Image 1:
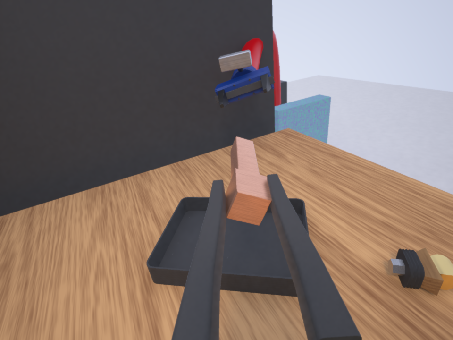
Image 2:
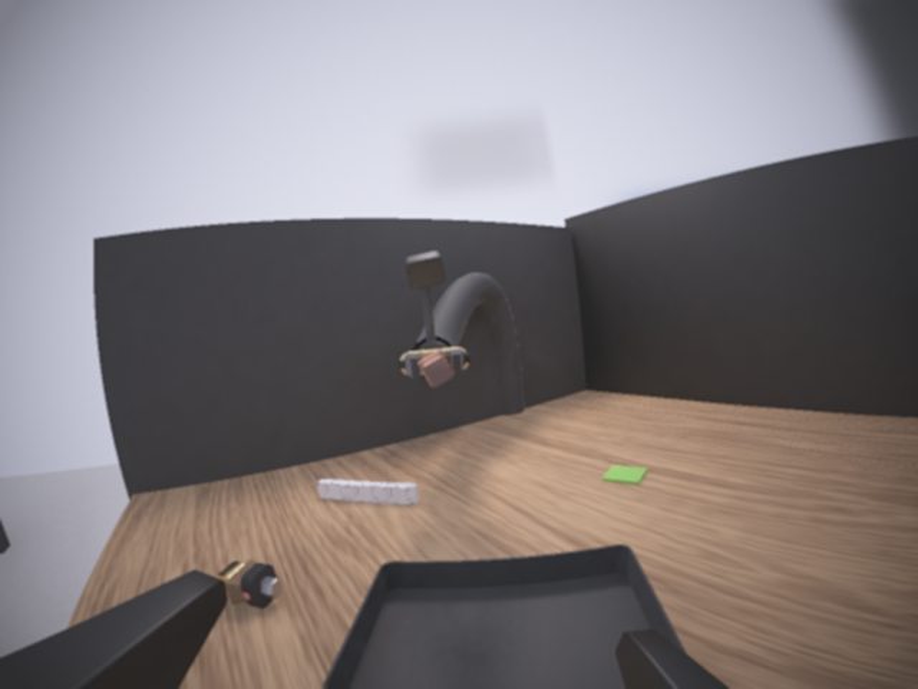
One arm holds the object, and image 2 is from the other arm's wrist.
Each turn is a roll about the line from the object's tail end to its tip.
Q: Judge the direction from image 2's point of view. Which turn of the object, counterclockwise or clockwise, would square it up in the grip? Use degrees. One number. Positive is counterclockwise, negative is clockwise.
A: -24.9
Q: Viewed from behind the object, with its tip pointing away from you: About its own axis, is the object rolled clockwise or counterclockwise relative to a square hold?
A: clockwise
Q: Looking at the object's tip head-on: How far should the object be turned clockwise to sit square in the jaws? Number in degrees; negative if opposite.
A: 24.9
